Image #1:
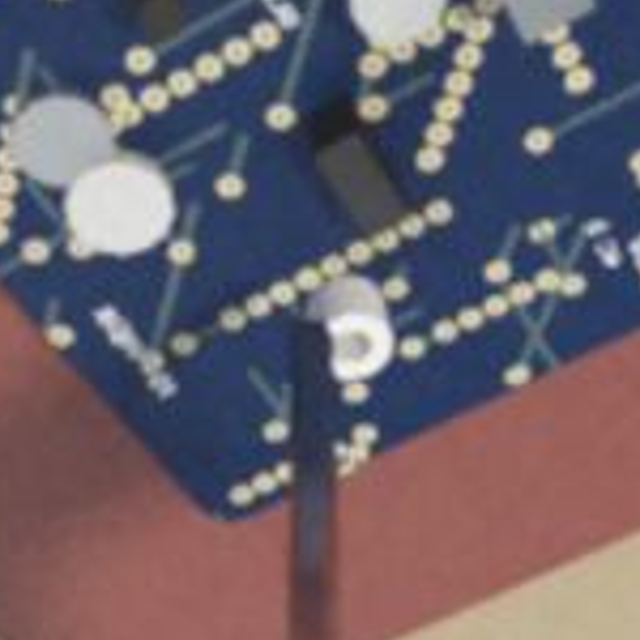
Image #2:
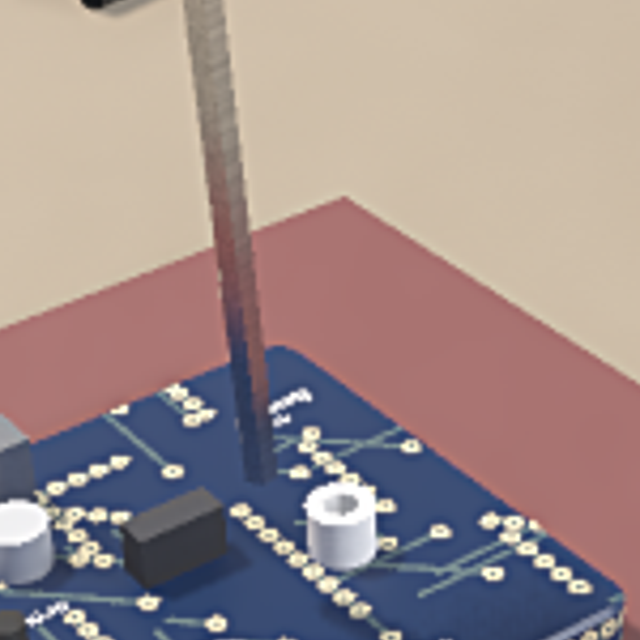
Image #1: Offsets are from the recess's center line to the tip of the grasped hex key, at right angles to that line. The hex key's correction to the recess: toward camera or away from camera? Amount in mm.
Away from camera, 7.4 mm.
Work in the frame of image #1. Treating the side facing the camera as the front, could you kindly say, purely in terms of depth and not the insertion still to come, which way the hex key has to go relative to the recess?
Toward the back
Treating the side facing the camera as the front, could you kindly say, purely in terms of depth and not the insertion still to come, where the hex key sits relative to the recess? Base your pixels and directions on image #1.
In front of it
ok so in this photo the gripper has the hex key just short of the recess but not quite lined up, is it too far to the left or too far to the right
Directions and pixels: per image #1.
too far to the left
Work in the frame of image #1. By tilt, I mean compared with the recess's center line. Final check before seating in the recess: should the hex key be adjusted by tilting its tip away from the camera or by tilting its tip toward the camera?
It should be adjusted by tilting its tip 4° toward the camera.
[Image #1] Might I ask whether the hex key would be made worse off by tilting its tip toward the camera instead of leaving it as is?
No
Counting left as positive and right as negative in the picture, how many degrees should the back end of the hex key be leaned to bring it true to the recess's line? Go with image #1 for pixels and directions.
-6°
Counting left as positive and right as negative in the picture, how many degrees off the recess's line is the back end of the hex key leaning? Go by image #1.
6°
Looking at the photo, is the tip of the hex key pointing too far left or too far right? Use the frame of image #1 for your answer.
It's pointing too far right.
